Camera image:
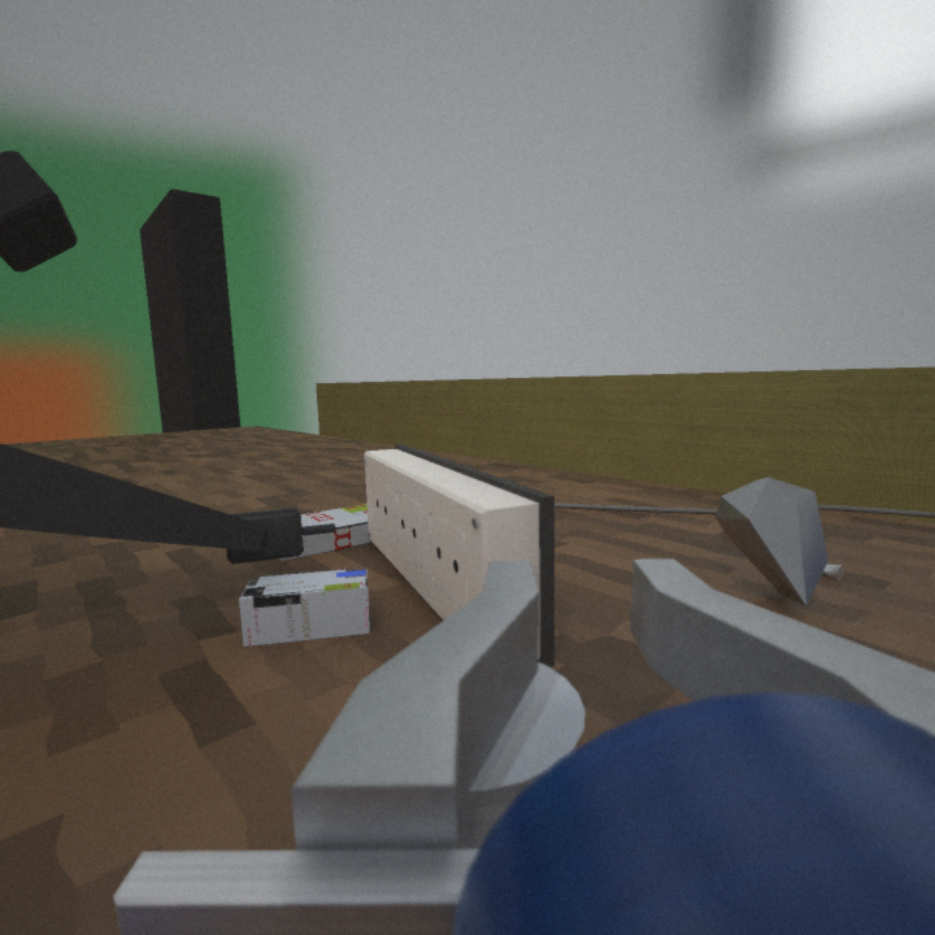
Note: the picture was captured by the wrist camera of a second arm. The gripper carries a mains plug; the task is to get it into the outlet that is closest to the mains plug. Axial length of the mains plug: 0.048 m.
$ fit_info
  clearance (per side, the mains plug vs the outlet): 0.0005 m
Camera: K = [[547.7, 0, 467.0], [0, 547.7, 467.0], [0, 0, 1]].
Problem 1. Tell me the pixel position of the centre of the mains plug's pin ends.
(333, 527)

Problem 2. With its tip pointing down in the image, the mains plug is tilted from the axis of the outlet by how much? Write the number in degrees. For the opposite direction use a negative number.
1.0

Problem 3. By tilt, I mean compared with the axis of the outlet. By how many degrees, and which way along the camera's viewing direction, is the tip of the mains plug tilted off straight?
2.5° toward the camera

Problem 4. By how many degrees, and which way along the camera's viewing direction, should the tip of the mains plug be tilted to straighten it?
2.5° away from the camera

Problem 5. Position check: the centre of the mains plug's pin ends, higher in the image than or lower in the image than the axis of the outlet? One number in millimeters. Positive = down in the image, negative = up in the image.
-5

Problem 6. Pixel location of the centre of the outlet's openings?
(408, 528)

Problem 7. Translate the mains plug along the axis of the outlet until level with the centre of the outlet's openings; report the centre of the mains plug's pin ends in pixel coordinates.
(399, 519)

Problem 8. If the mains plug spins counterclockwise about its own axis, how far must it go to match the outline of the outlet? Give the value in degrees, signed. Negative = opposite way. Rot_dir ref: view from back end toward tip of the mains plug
-14.3

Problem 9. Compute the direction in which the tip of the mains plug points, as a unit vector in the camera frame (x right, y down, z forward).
[0.94, -0.07, 0.34]

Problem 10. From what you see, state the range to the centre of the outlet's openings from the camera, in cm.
27.4 cm

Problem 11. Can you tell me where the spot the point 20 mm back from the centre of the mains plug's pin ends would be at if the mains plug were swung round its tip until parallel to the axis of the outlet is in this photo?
(291, 533)

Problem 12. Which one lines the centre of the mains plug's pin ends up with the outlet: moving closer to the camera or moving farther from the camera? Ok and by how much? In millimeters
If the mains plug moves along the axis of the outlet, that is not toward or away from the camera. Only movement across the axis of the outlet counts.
Can't tell exactly from this view: probably between 20 mm closer and 10 mm closer. A closer look or another angle would help.

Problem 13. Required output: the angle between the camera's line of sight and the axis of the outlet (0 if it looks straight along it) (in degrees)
74.2

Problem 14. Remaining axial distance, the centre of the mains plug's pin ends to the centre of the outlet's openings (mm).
34 mm
